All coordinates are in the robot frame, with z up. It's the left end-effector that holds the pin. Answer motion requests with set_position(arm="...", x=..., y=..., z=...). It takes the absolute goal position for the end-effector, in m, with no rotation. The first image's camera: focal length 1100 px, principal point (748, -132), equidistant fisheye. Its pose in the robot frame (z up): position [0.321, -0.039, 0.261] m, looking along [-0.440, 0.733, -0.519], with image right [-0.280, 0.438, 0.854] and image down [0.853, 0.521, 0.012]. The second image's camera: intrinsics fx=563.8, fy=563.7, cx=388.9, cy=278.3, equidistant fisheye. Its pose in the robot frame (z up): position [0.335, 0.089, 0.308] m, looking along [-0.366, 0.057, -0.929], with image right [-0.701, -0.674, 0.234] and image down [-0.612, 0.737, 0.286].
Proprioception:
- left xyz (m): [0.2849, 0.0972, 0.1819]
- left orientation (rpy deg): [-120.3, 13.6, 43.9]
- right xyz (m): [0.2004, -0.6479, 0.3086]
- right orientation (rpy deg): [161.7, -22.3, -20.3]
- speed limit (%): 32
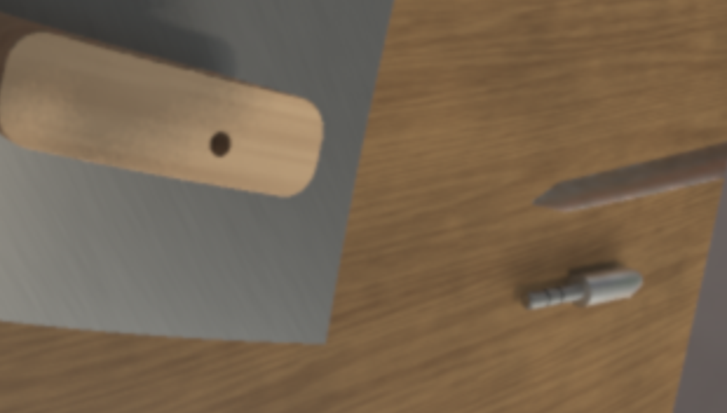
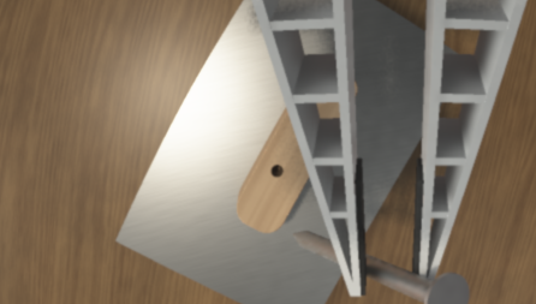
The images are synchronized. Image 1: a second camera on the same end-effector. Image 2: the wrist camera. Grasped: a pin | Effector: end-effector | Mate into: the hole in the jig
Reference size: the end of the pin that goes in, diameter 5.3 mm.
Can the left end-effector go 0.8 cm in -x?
set_position(arm="left", x=0.2769, y=0.0972, z=0.1819)

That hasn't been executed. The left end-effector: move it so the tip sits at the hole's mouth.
set_position(arm="left", x=0.2937, y=0.0900, z=0.0960)
